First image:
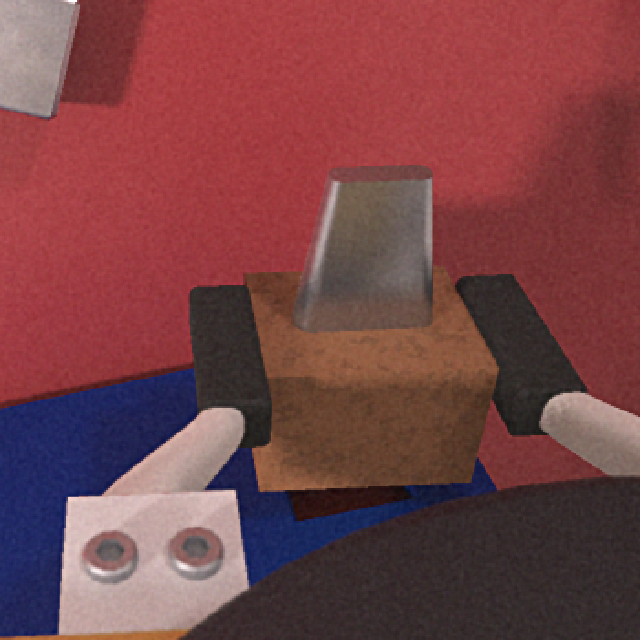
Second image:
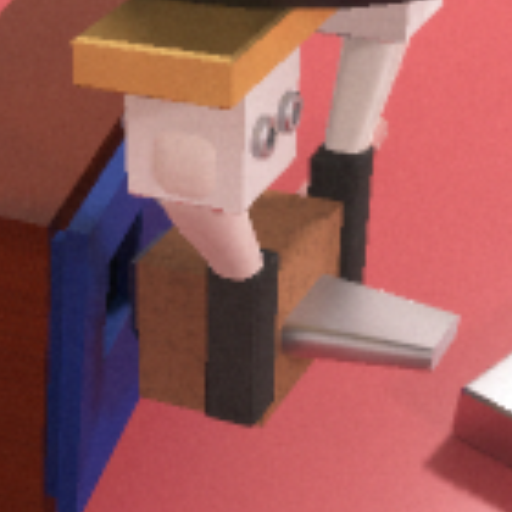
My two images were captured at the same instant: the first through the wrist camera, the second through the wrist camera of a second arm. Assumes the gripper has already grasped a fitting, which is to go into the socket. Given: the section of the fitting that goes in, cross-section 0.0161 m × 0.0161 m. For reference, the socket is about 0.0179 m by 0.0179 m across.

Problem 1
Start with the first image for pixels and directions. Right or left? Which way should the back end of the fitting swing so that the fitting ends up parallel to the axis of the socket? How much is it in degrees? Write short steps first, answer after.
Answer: Leading end at [343, 456]
30 mm back along its center line: [364, 301]
If it were straight, that would be at [322, 293]
The difference has a component of 39.8 px right
At about 7.34 px/mm, that's 39.8 / 7.34 = 5.4 mm
Its back end leans asin(5.4 / 30) = 10° that way, so its leading end points left
Final answer: left, 10°
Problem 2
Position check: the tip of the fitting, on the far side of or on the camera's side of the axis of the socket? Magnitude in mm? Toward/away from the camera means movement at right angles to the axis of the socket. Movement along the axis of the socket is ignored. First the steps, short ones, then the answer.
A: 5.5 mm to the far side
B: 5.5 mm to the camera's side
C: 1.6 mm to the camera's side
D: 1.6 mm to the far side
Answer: The first image: leading end at [343, 456], socket at [340, 468]
The second image: leading end at [144, 280], socket at [123, 282]
Let g be the gap along the axis, d the offset away from the first image's camera, and s the offset to the right in the first image
s ≈ 0.8 mm
In the first image it looks 1.7 mm out along the axis: 0.74 g + 0.67 d = 1.7
In the second image it looks -1.1 mm across the axis (down is positive): 0.91 d + 0.42 s = -1.1
Solving: g = 3.7 mm, d = -1.6 mm
Final answer: C
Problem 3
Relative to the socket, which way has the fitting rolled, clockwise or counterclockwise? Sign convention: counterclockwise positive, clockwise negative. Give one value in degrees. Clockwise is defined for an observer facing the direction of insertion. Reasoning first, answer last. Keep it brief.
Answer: Across its leading end, its midline runs from [307, 458] to [380, 455]
Matched to the socket, that would run from [307, 459] to [379, 453]
So it's rolled about 3° clockwise
Final answer: -3
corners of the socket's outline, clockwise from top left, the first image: [275, 444], [379, 422], [413, 495], [297, 519]
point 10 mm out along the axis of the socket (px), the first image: [333, 419]
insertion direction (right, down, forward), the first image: [0.19, 0.86, 0.47]
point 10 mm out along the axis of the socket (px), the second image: [182, 295]
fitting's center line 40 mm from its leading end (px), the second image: [382, 330]
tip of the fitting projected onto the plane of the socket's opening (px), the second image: [123, 275]
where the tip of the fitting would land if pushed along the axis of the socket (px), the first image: [346, 474]
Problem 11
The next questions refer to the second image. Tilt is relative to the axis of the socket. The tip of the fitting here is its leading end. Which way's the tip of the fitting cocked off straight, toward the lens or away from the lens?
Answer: Away
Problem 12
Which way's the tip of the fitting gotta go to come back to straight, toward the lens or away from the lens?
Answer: Toward
